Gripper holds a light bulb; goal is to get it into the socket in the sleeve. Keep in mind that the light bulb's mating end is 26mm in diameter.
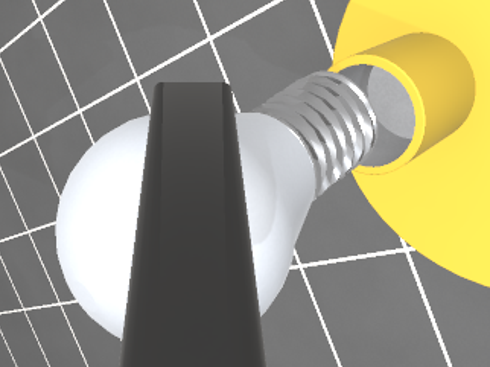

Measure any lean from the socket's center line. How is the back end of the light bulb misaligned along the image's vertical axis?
Tilted down
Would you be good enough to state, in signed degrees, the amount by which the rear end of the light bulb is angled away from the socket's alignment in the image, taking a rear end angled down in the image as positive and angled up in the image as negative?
+6°
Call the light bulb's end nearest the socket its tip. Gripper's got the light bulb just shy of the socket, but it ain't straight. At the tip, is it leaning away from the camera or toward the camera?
Toward
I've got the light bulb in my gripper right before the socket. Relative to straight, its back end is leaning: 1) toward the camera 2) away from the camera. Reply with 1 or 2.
2
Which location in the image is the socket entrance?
(365, 116)
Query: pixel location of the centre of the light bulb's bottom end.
(336, 117)
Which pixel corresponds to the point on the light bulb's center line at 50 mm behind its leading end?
(195, 217)
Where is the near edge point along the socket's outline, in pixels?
(409, 95)
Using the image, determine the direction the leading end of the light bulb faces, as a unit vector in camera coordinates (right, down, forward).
[0.70, -0.49, 0.52]
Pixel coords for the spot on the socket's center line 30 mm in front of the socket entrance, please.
(299, 151)
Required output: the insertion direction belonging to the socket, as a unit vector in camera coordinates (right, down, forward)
[0.66, -0.35, 0.66]
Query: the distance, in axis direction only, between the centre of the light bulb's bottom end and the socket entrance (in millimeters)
9 mm
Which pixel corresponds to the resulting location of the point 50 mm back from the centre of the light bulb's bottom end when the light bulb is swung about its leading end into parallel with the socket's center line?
(204, 181)
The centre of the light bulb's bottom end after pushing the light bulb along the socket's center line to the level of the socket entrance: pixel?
(353, 108)
